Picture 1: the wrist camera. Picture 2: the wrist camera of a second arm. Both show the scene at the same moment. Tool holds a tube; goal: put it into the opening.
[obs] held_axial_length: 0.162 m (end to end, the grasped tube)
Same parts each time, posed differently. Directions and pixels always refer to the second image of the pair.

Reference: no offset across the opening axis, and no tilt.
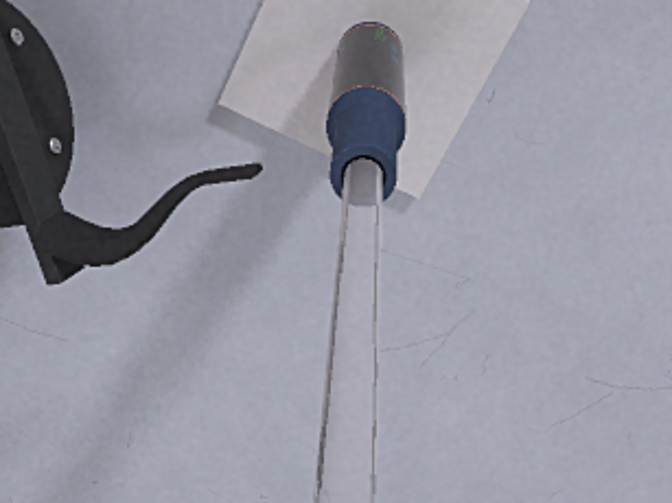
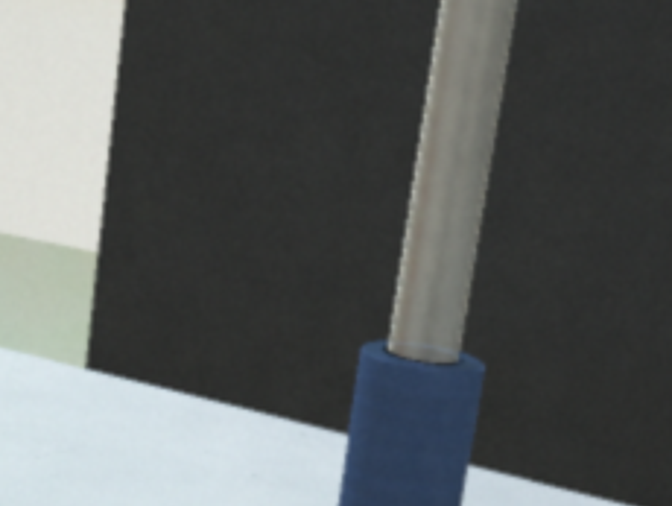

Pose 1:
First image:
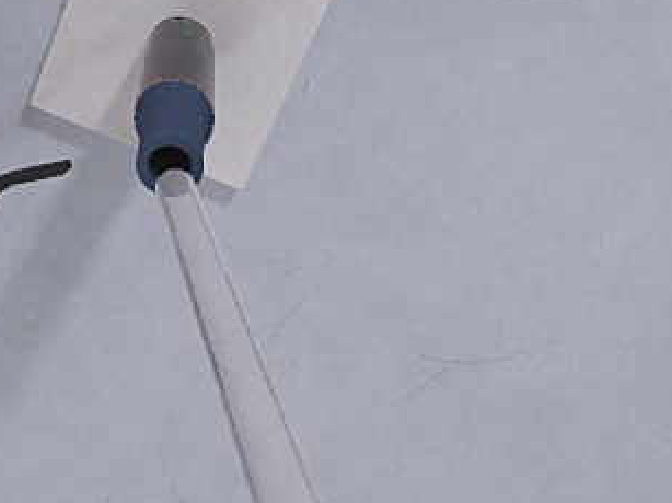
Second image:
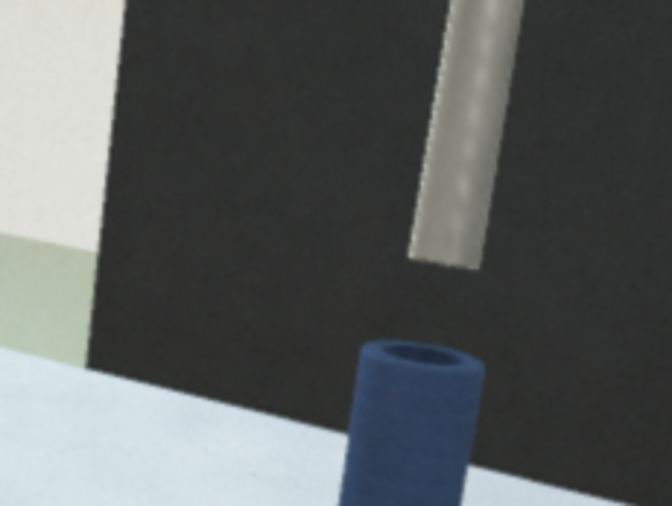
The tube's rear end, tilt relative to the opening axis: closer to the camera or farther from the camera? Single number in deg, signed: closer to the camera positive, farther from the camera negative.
-8.9

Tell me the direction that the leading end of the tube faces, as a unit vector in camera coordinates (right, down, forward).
[-0.16, 0.99, 0.02]

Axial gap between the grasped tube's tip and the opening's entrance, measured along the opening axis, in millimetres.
12.6 mm

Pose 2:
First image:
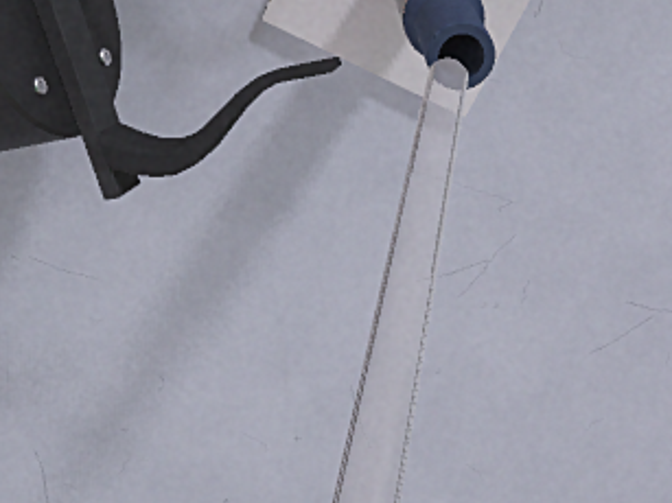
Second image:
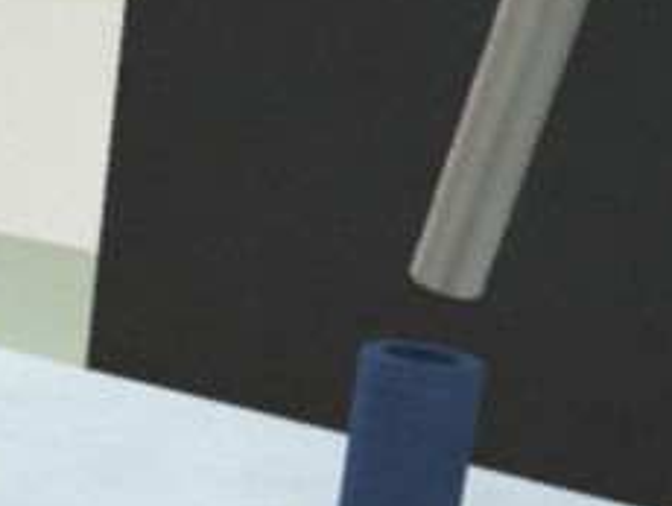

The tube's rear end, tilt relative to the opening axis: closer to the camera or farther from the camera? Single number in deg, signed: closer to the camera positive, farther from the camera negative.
11.9

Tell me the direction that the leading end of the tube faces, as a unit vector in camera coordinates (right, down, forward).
[-0.25, 0.89, 0.39]

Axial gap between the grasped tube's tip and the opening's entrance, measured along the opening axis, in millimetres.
11.0 mm

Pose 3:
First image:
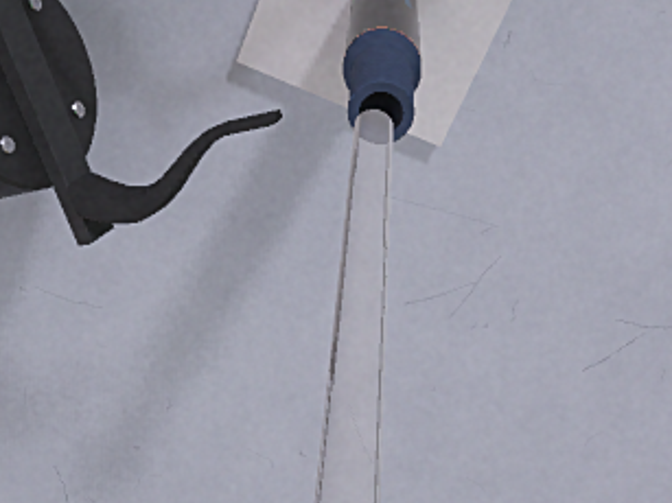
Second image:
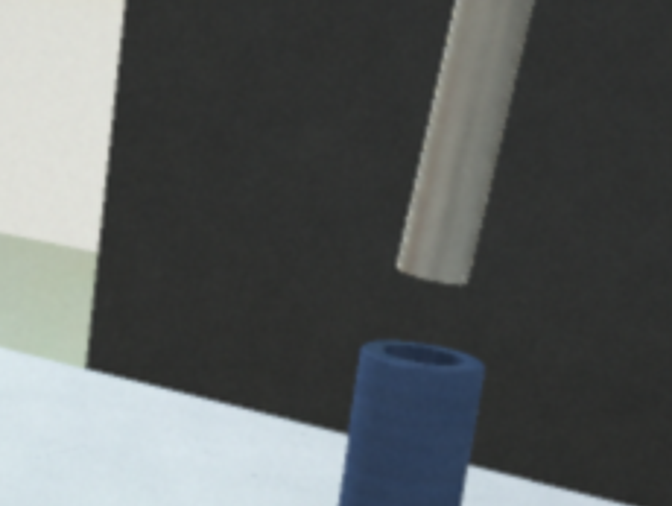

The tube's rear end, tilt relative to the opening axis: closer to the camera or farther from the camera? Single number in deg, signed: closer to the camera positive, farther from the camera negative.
1.2

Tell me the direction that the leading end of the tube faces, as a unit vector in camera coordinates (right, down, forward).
[-0.19, 0.96, 0.21]

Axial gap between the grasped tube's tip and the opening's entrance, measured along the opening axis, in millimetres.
11.2 mm
